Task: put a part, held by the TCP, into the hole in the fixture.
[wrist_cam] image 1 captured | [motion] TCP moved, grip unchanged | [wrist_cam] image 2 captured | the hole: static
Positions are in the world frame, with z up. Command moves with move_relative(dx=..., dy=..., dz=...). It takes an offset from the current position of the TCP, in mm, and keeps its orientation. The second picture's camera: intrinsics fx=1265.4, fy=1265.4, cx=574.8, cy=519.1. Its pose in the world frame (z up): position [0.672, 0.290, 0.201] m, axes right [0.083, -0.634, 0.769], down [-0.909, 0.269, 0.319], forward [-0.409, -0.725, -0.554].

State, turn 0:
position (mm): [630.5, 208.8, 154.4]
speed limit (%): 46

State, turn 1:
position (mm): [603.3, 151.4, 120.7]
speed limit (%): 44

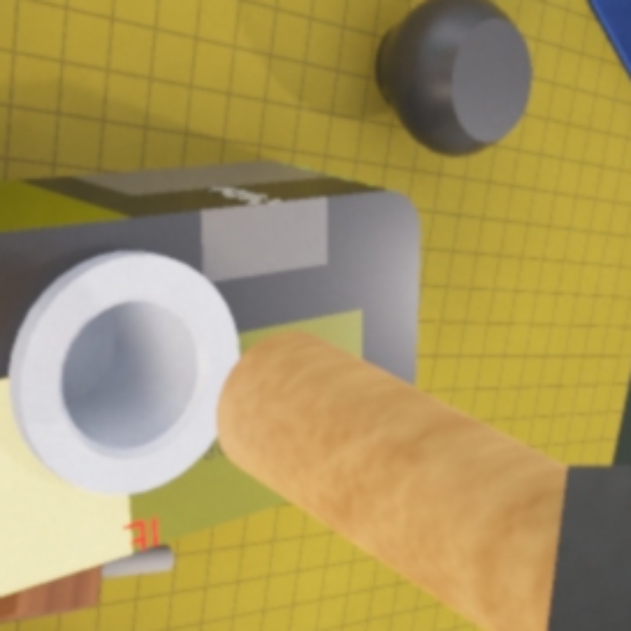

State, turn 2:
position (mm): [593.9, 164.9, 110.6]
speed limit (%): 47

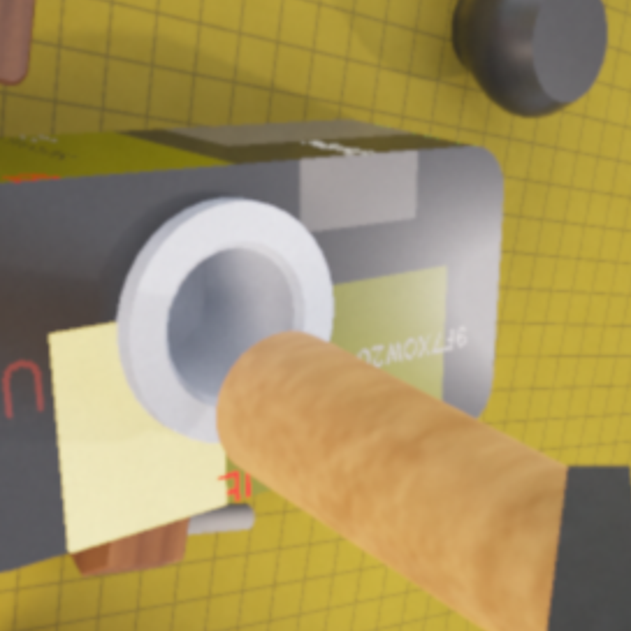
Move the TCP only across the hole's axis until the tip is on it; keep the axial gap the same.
move_relative(dx=10.5, dy=-0.4, dz=0.0)

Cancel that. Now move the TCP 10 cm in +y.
move_relative(dx=0.0, dy=100.0, dz=0.0)

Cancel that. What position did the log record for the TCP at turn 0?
[630.5, 208.8, 154.4]
